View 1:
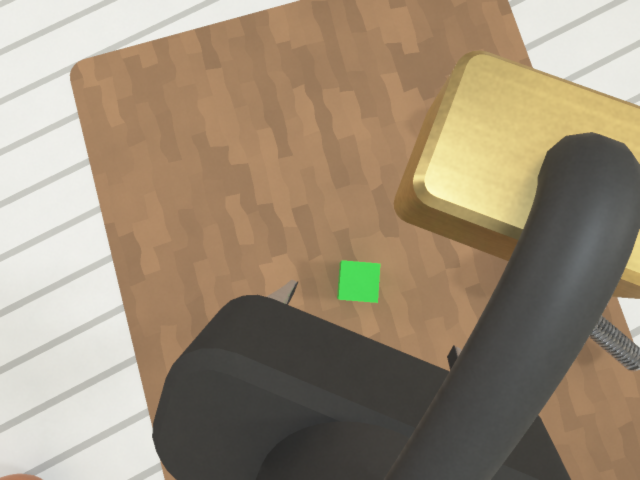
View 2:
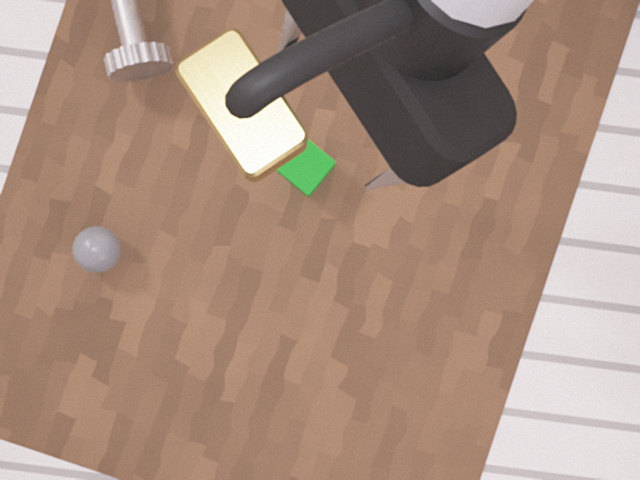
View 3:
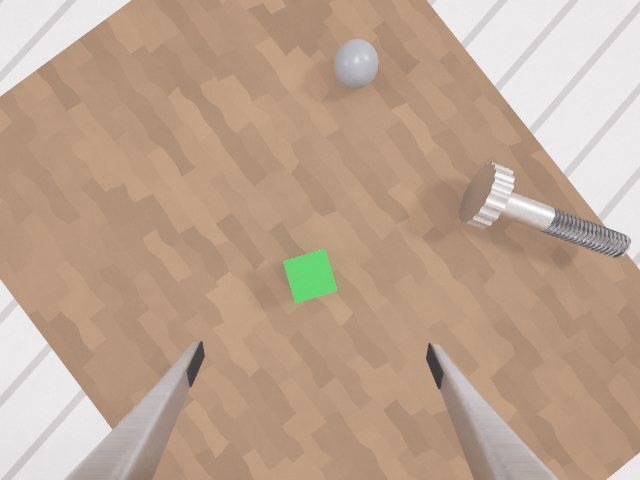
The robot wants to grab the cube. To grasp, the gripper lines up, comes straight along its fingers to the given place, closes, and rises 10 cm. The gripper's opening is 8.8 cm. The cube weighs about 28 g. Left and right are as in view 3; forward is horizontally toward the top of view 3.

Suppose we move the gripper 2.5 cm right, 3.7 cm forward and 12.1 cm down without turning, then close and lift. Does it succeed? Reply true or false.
false

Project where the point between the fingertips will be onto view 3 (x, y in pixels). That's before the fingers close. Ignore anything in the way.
(349, 253)
